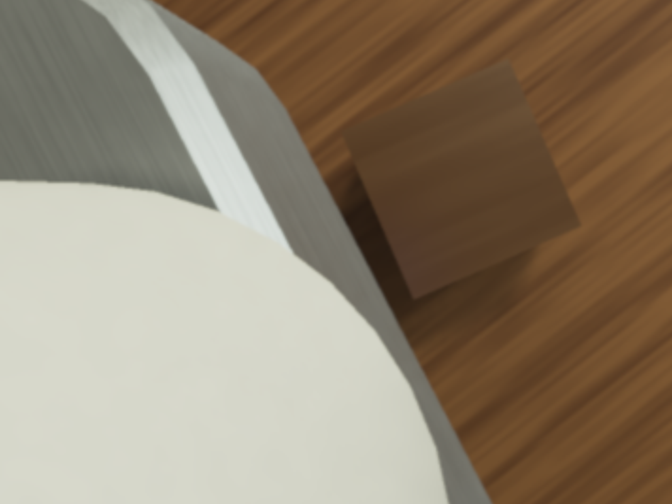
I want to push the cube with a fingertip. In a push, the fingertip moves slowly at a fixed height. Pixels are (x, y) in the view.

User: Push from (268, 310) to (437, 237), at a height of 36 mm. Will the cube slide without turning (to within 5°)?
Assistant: No.
